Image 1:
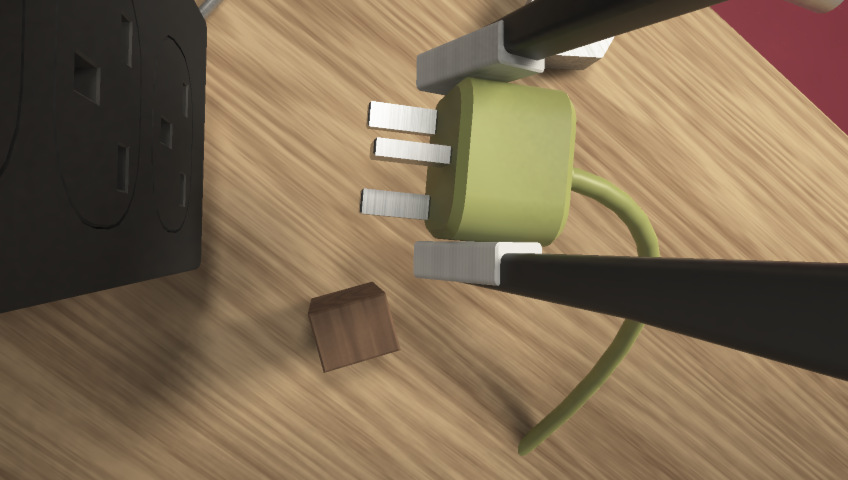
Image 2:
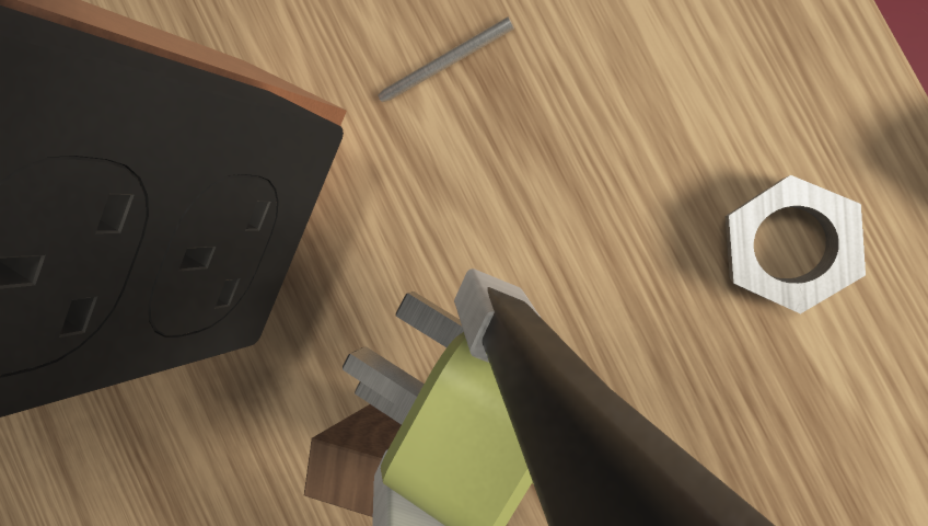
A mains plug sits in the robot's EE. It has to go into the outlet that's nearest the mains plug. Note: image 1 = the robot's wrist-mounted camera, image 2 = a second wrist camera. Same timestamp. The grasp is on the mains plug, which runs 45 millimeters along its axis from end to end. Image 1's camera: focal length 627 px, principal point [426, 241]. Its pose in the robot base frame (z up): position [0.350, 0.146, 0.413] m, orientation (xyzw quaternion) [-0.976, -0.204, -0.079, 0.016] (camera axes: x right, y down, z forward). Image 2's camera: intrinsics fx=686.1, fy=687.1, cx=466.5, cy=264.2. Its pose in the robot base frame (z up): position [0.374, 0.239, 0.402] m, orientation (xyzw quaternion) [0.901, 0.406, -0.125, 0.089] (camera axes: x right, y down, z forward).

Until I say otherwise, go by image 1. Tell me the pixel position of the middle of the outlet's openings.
[174, 137]
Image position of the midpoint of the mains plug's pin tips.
[368, 152]
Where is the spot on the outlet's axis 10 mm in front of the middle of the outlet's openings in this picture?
[220, 140]
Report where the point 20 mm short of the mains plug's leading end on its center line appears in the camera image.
[449, 162]
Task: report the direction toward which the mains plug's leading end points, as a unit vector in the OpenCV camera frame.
[-0.97, -0.09, -0.21]
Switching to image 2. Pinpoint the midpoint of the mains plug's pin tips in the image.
[366, 349]
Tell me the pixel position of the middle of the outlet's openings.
[218, 256]
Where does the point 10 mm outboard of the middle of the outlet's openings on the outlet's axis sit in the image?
[251, 275]
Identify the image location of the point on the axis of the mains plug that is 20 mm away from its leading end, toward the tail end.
[440, 397]
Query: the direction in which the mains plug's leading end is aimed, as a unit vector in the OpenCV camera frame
[-0.85, -0.50, 0.19]
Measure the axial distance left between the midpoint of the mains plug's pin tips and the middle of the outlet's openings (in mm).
43.9 mm
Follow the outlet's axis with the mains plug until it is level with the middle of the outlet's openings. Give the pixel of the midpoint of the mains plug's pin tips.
[216, 261]
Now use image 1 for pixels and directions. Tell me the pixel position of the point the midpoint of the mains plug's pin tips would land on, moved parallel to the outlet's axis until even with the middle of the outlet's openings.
[174, 143]
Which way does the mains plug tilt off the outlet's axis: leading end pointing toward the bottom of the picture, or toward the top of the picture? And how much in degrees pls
up, 3.8°
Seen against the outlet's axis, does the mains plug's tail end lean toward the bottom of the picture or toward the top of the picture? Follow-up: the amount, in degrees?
down, 3.8°
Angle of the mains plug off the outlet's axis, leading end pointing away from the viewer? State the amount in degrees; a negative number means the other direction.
-2.1
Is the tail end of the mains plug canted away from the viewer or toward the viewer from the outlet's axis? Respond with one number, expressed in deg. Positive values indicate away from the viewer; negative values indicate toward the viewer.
+2.1
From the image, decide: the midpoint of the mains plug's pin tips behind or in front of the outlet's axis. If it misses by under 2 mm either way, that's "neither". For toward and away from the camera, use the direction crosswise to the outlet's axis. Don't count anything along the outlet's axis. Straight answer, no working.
neither
